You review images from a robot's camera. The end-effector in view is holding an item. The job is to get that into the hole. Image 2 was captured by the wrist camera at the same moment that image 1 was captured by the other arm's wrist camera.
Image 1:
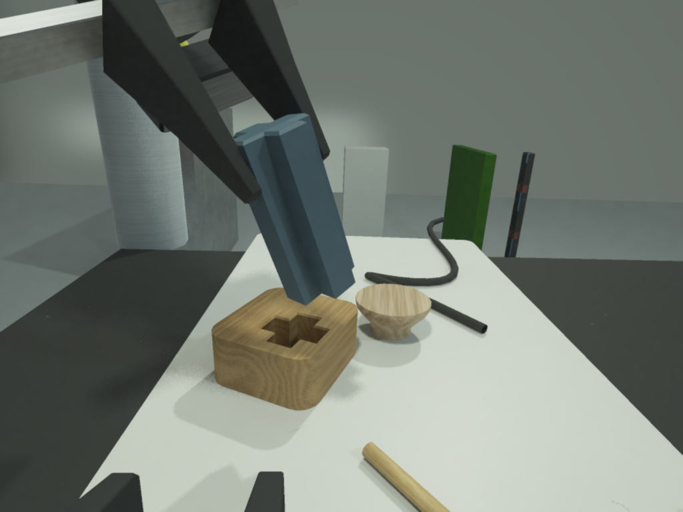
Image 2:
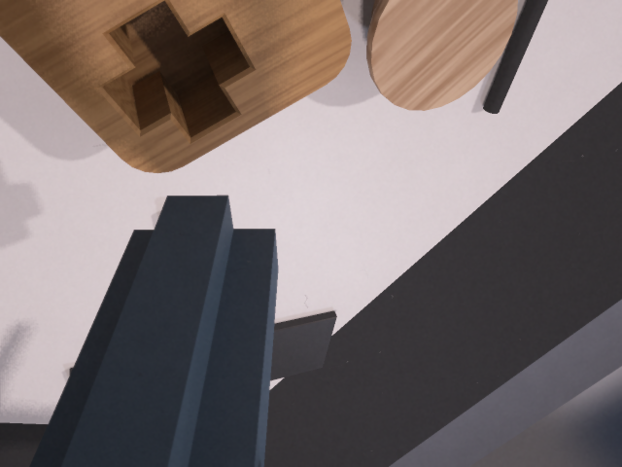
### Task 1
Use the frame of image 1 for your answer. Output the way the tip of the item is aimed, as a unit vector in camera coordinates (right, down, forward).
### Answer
[0.26, 0.84, 0.48]
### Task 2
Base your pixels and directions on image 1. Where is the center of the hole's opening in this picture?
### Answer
(294, 328)
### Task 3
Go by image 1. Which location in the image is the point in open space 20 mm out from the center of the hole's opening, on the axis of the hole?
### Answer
(294, 294)
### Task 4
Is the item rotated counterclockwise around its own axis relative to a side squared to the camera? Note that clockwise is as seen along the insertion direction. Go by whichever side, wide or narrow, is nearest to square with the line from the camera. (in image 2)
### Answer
Yes
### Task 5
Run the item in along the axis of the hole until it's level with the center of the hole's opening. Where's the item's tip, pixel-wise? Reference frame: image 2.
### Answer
(186, 161)
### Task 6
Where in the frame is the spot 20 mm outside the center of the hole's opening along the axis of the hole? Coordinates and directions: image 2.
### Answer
(193, 119)
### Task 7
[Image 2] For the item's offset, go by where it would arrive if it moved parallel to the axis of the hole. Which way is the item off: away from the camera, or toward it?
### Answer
away
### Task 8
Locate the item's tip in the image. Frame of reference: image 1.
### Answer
(322, 284)
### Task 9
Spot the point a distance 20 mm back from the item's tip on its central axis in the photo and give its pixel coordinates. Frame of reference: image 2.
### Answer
(193, 312)
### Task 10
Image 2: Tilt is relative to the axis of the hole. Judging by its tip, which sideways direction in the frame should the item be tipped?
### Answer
Left
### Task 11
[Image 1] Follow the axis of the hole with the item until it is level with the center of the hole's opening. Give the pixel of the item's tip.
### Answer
(321, 349)
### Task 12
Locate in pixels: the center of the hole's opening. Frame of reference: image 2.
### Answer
(179, 78)
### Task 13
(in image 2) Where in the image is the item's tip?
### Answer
(209, 246)
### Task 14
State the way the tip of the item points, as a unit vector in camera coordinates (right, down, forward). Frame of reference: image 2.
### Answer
[-0.01, -0.65, 0.76]
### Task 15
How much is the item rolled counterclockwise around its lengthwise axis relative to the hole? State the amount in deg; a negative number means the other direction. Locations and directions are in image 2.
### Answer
-23
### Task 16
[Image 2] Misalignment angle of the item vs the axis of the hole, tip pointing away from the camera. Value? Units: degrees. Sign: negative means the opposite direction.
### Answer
6
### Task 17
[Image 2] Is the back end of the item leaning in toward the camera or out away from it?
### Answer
toward
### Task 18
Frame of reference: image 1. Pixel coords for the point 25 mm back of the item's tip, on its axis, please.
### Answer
(306, 238)
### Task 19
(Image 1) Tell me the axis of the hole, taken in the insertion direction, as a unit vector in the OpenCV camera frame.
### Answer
[-0.04, 0.94, 0.33]
